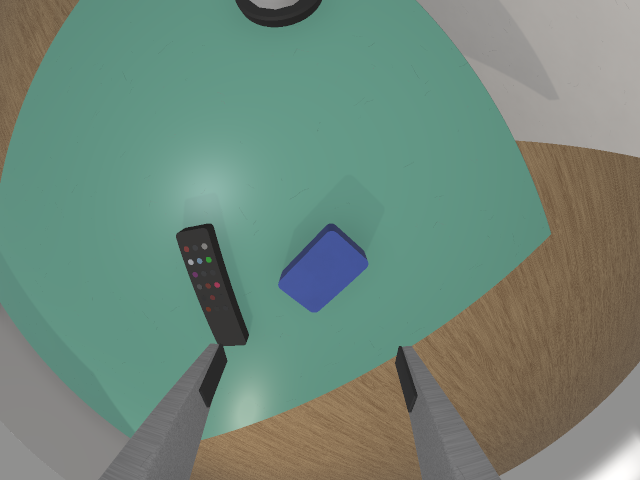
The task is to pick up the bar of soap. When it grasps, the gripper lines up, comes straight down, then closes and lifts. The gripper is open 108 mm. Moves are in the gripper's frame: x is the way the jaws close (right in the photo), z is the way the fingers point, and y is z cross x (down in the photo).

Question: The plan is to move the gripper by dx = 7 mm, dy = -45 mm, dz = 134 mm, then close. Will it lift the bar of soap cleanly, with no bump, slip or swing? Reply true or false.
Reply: false

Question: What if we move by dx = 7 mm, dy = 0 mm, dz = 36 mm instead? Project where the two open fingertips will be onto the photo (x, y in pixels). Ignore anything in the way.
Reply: (248, 320) and (395, 320)

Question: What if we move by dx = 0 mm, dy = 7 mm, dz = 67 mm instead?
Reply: (250, 304) and (377, 304)
